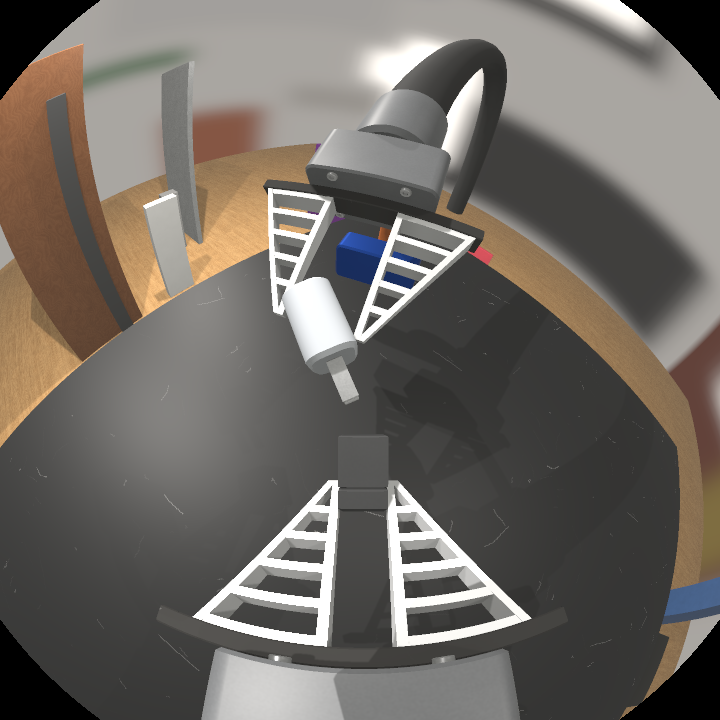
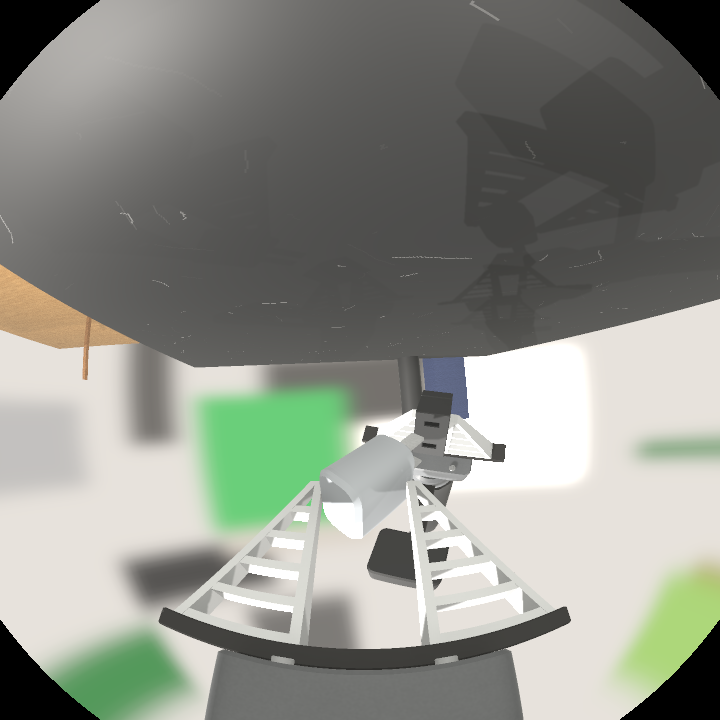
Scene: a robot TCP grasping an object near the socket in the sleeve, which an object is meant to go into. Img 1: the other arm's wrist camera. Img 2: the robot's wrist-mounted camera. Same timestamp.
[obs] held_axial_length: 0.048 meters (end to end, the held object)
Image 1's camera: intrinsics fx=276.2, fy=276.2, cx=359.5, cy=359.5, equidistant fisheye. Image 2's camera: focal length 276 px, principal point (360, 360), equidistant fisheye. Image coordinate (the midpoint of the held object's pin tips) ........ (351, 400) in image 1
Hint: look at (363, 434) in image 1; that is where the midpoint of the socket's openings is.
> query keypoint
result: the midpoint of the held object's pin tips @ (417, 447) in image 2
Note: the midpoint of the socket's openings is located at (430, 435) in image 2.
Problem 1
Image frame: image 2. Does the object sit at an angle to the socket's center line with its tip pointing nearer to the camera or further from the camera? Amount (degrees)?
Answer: 4 deg nearer

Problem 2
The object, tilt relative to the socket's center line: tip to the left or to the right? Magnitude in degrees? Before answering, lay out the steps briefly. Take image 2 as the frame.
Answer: Tip at (417, 447)
30 mm back along its center line: (372, 483)
If it were straight, that would be at (402, 493)
The difference has a component of 31.9 px to the left
At about 2.67 px/mm, that's 31.9 / 2.67 = 11.9 mm
Its tail end leans asin(11.9 / 30) = 23° that way, so its tip points to the right
Final answer: 23 deg right

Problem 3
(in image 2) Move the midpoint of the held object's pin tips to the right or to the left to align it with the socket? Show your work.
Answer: Tip at (417, 447), socket at (430, 435)
Gap along the axis ≈ 13.1 mm
Pushed straight in, it lands at (421, 432)
Its miss has a component of 9.1 px to the left
Scale that way ≈ 2.02 px/mm
Offset = 9.1 / 2.02 = 4.5 mm
Final answer: Right

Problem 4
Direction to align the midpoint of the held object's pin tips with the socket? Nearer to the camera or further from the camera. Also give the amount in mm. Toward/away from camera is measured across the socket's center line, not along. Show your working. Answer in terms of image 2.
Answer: Image 2: tip at (417, 447), socket at (430, 435)
Image 1: tip at (351, 400), socket at (363, 434)
Let g be the gap along the axis, d the offset away from image 2's camera, and s the offset to the right in image 2
s ≈ -4.5 mm
In image 2 it looks 6.6 mm out along the axis: 0.55 g + 0.83 d + 0.02 s = 6.6
In image 1 it looks 13.1 mm out along the axis: 1.0 g - 0.03 d = 13.1
Solving: g = 13.1 mm, d = -0.6 mm
Final answer: 0.6 mm further
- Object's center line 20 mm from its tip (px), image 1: (332, 354)
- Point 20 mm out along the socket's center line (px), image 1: (363, 382)
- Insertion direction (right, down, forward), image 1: [0.00, 0.97, -0.24]
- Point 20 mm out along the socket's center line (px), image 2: (424, 460)
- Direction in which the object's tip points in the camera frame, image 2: [0.69, -0.25, 0.67]
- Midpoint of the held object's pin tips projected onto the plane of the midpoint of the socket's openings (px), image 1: (351, 434)

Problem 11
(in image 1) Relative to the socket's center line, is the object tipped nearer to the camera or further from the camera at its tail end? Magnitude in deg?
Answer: 1 deg nearer

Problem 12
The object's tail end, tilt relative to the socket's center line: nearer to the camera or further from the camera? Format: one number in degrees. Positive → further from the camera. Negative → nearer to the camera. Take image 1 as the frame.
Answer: -1
